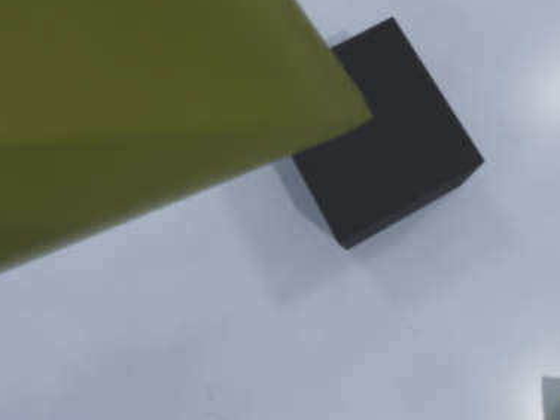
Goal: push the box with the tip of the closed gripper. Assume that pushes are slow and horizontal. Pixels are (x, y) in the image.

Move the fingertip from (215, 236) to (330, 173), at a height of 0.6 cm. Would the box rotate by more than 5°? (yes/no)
no
